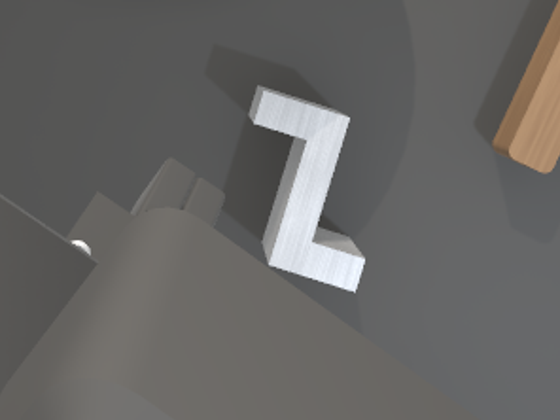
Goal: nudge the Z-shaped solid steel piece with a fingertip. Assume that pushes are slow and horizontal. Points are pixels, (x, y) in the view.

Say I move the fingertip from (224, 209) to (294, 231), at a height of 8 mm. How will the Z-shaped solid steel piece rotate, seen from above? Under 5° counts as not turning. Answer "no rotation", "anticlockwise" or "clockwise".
anticlockwise
